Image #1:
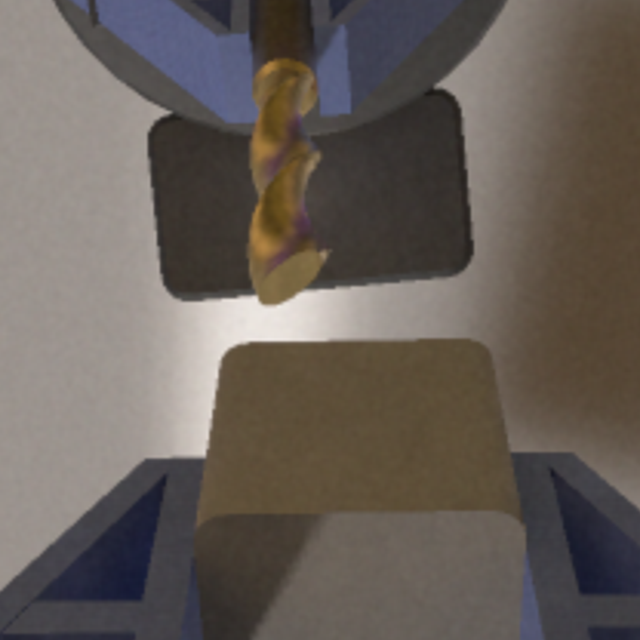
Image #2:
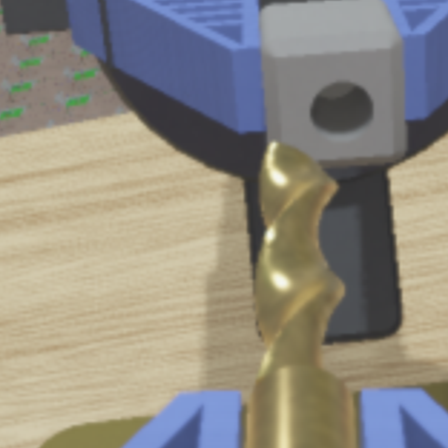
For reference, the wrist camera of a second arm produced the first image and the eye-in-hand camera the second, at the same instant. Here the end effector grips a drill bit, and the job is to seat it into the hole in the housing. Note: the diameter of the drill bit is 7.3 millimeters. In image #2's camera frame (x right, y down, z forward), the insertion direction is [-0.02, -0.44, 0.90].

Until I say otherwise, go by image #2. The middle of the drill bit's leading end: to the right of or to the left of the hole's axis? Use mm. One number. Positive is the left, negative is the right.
5.6

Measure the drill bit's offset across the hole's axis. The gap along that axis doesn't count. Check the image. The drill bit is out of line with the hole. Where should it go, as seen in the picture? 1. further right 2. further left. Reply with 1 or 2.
1

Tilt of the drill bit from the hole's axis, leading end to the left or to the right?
right

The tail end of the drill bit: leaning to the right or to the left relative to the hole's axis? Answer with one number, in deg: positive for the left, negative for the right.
3.1

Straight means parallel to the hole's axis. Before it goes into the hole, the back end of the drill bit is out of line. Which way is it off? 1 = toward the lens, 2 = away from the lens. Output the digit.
2

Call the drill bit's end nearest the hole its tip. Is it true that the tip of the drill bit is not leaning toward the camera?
No

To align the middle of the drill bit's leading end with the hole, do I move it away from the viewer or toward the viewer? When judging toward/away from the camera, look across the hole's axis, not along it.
away

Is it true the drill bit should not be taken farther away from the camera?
No
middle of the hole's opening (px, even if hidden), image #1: [368, 427]
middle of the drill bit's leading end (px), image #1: [289, 278]
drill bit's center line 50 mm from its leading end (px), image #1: [283, 46]
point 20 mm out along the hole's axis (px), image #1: [363, 278]
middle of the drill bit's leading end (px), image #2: [298, 167]
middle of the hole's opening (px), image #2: [342, 111]
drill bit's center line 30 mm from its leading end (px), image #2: [300, 343]
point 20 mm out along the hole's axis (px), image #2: [357, 173]
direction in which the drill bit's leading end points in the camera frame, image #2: [0.02, -0.51, 0.86]
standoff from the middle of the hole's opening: 28.4 mm
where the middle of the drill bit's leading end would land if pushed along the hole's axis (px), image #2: [287, 79]
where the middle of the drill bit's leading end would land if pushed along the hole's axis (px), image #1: [275, 484]

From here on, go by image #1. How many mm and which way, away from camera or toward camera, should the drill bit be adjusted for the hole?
4.8 mm toward the camera.

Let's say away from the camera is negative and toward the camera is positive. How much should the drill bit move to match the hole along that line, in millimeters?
+4.8 mm
